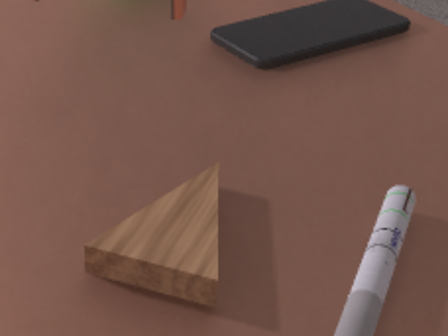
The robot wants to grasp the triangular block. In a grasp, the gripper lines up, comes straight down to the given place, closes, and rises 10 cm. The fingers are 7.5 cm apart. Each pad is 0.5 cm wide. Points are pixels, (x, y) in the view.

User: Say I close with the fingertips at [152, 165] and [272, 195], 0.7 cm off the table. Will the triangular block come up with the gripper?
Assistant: Yes.
